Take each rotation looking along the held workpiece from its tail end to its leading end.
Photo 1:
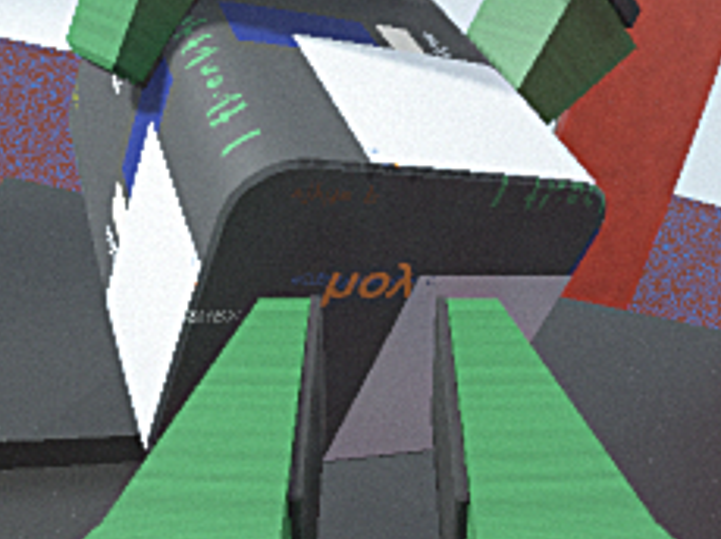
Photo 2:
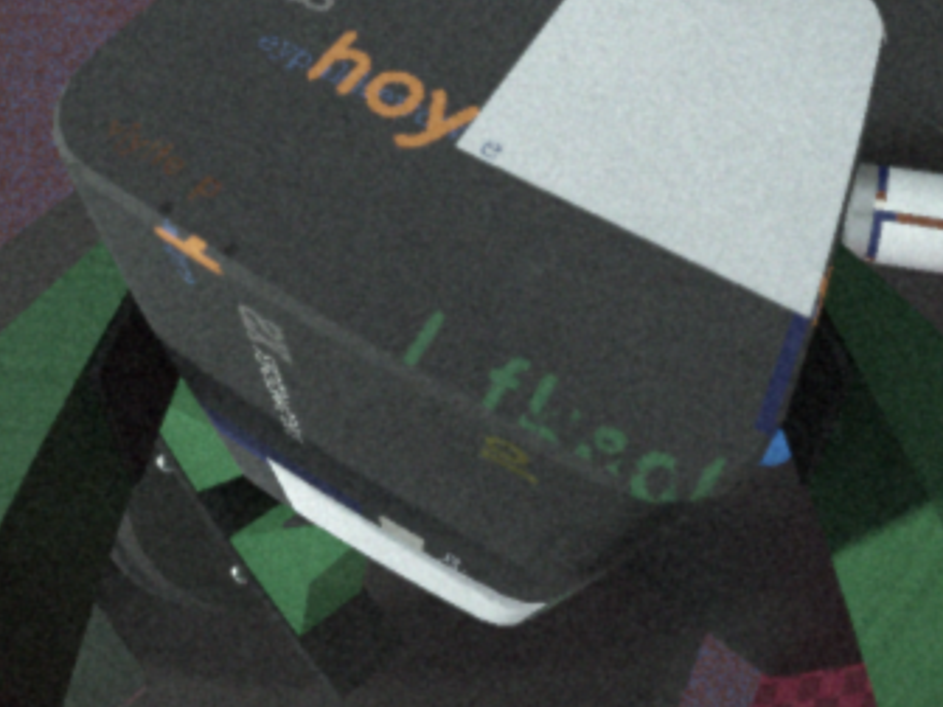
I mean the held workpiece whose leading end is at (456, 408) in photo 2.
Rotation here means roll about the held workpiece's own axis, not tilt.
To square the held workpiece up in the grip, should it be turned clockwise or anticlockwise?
Anticlockwise
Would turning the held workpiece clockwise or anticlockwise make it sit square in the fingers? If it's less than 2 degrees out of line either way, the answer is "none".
Anticlockwise
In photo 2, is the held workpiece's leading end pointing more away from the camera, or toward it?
Away
